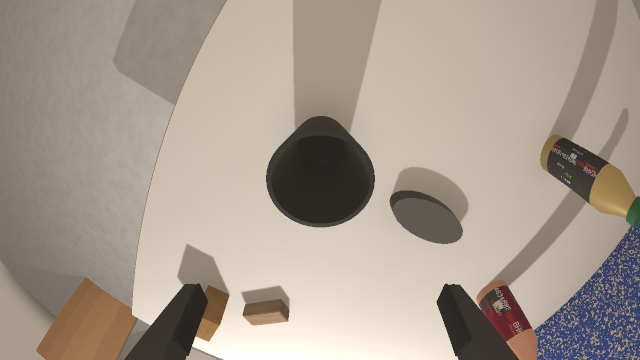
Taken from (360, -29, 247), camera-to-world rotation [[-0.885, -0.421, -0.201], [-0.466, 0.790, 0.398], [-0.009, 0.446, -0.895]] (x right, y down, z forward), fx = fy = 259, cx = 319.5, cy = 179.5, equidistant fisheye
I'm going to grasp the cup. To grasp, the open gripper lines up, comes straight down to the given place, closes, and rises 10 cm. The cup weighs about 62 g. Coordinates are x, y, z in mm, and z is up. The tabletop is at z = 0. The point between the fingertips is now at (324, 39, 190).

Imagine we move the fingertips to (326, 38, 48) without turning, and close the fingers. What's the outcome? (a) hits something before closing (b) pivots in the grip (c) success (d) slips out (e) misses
c

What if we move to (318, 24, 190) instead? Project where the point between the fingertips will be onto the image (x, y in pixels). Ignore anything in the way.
(362, 281)

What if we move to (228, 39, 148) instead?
(454, 281)

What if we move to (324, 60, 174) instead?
(300, 297)

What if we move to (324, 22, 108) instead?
(335, 168)

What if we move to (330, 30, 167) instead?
(320, 239)

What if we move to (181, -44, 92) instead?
(521, 172)

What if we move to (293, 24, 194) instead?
(416, 306)

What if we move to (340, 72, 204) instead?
(248, 354)
